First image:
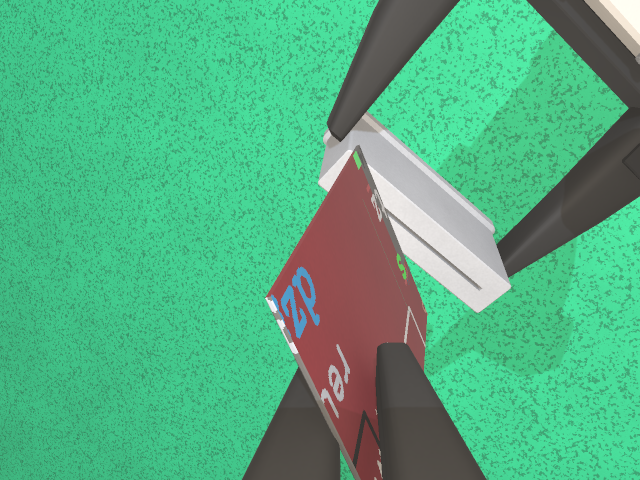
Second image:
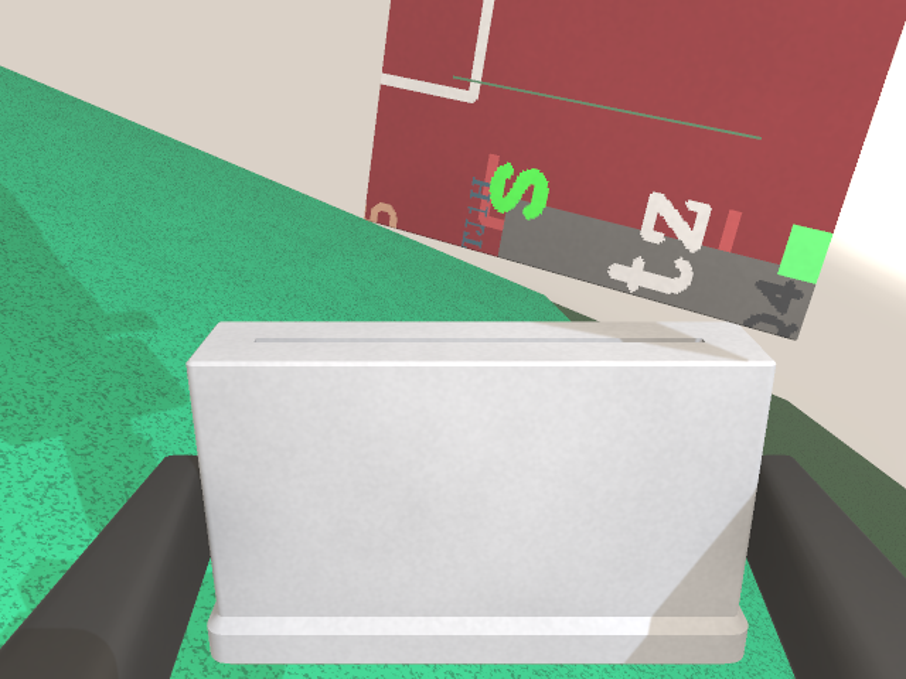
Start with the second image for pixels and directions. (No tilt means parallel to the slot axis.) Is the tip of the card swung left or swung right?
It's swung left.
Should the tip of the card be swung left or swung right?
It should be swung right.
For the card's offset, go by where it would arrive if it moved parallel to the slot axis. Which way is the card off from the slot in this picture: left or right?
right
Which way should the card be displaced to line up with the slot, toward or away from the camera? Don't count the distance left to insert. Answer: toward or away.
toward
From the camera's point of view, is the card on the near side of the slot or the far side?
The far side.
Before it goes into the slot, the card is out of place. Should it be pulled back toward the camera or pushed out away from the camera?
Pulled back
